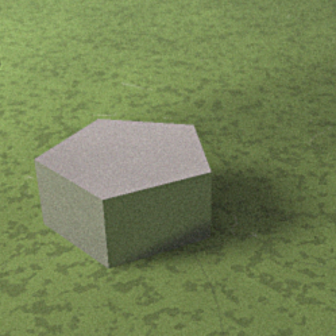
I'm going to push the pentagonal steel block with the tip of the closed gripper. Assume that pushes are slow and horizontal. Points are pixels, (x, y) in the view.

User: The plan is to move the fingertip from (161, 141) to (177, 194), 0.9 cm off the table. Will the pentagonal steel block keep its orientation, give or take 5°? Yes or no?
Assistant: No
